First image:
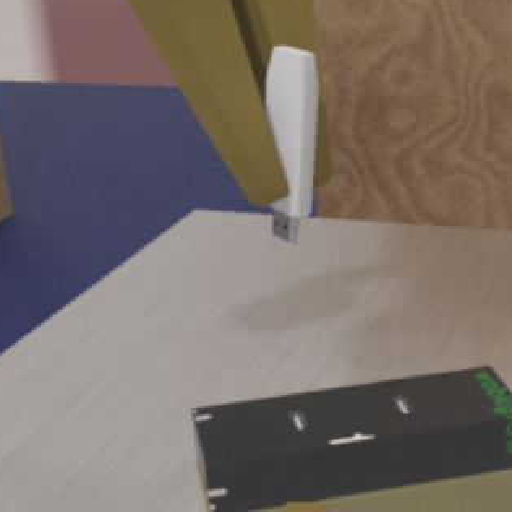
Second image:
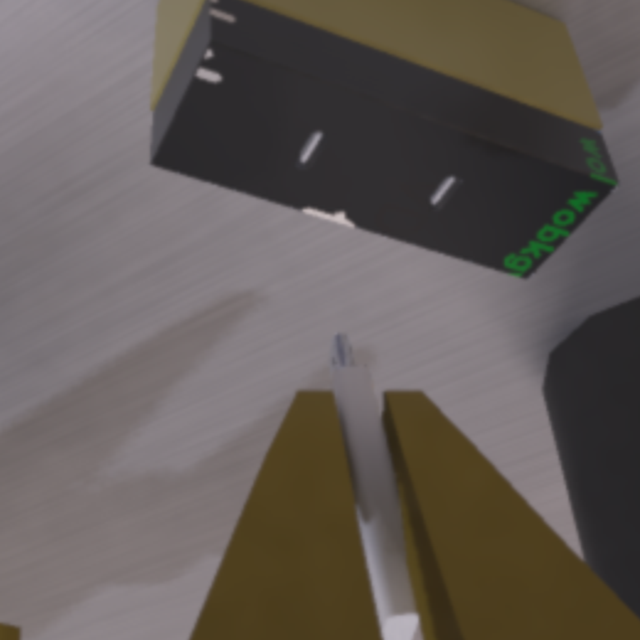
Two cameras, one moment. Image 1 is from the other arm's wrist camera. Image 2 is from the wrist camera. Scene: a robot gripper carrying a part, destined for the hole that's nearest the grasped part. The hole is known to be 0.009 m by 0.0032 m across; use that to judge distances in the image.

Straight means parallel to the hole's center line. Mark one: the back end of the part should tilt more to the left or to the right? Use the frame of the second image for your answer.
left
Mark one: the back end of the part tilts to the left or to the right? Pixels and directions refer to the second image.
right
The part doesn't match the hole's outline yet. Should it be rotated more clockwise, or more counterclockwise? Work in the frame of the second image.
It should be rotated more clockwise.
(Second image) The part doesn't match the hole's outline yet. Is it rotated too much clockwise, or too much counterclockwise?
It's rotated too much counterclockwise.
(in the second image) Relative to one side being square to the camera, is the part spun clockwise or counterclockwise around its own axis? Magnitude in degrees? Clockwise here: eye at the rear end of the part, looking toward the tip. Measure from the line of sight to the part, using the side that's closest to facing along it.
Clockwise, 11 degrees
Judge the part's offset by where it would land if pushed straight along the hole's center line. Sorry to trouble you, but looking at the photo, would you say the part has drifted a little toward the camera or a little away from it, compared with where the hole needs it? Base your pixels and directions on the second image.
toward
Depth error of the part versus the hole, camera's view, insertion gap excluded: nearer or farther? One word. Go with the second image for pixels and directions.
nearer
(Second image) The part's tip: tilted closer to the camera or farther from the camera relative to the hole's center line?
Closer
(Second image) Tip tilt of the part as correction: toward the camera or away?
As correction, the tip should be tilted 3° away from the camera.
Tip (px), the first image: (284, 239)
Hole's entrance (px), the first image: (298, 419)
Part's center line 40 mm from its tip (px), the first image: (293, 53)
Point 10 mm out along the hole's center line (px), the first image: (295, 382)
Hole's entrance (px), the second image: (311, 151)
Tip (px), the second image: (338, 349)
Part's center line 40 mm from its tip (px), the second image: (397, 627)
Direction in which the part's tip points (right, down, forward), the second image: [-0.12, -0.78, 0.61]
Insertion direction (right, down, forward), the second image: [-0.02, -0.76, 0.65]
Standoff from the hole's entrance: 45 mm
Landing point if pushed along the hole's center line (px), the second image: (318, 139)
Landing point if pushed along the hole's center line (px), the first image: (296, 414)
